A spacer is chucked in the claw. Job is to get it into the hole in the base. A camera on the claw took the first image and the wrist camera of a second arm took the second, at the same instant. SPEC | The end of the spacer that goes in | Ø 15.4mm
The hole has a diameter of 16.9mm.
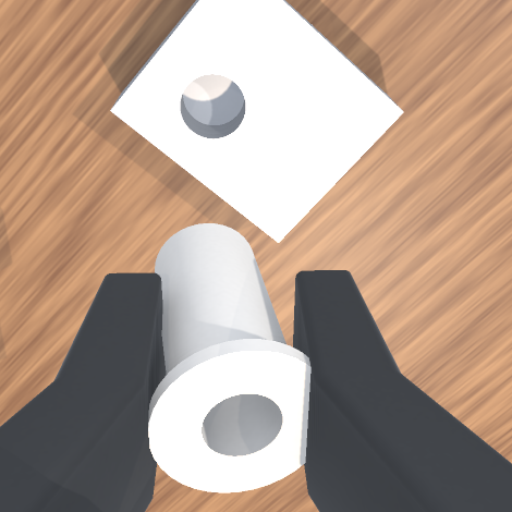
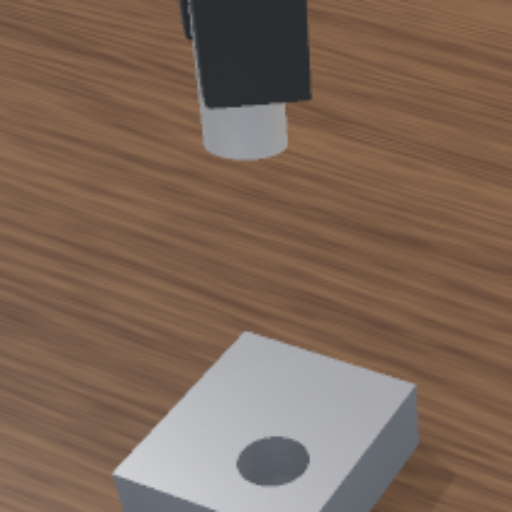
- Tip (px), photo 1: (205, 267)
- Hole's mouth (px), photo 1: (213, 107)
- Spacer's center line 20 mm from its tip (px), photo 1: (224, 348)
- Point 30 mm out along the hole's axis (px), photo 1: (210, 140)
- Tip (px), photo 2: (246, 143)
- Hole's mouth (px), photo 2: (273, 461)
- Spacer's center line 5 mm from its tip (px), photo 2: (243, 116)
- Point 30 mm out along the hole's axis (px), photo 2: (255, 360)
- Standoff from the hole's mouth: 80 mm
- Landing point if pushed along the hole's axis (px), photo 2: (295, 456)
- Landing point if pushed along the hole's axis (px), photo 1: (213, 127)
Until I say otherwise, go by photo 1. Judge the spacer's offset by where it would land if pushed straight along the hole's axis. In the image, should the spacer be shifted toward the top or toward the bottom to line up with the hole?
Toward the top
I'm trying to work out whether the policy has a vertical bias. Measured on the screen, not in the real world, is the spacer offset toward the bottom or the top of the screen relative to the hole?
Bottom
